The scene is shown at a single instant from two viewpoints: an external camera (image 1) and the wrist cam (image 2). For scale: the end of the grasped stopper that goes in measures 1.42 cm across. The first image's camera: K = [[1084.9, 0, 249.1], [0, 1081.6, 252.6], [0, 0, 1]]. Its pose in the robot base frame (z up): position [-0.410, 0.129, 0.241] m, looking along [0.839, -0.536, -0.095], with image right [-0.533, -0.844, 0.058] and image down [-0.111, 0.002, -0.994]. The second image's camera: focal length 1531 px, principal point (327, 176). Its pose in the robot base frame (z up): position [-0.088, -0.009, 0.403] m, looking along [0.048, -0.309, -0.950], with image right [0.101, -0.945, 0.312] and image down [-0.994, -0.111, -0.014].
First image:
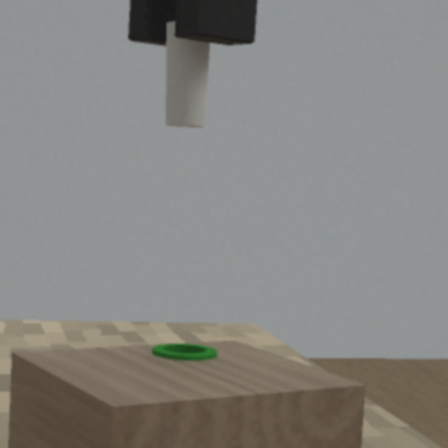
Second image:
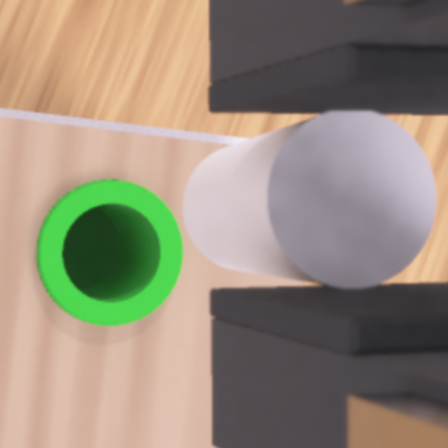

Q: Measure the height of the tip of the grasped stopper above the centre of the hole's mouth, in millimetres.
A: 75.8

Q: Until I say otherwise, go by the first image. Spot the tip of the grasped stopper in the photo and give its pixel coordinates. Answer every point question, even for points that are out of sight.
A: (184, 126)

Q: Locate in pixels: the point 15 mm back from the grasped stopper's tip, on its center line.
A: (186, 81)

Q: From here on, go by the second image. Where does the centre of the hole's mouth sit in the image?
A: (111, 252)

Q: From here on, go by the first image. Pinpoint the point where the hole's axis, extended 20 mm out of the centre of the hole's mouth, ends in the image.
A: (187, 291)

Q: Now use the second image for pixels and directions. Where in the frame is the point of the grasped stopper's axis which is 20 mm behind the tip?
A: (302, 202)

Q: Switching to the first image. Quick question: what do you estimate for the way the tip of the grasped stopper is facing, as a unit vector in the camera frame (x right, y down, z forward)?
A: [-0.04, 1.00, 0.07]

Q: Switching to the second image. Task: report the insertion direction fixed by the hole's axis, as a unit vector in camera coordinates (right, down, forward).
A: [-0.31, 0.01, 0.95]

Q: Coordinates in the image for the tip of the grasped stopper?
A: (244, 207)

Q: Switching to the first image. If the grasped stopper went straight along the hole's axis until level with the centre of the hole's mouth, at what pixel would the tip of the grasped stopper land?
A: (173, 345)

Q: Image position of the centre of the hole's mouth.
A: (184, 349)

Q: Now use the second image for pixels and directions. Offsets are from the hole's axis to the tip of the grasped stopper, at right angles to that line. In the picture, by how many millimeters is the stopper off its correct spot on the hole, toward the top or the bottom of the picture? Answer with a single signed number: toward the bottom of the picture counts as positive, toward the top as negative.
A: -7.3 mm

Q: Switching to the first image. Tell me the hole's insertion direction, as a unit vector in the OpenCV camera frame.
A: [-0.06, 0.99, 0.10]

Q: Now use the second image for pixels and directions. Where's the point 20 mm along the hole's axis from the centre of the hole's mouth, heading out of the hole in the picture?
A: (137, 257)

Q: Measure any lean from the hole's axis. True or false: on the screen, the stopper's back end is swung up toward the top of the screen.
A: True

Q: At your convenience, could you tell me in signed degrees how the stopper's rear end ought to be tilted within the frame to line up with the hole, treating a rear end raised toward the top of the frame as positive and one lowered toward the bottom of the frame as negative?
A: -2°

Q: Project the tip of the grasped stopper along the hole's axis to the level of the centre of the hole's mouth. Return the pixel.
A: (114, 204)
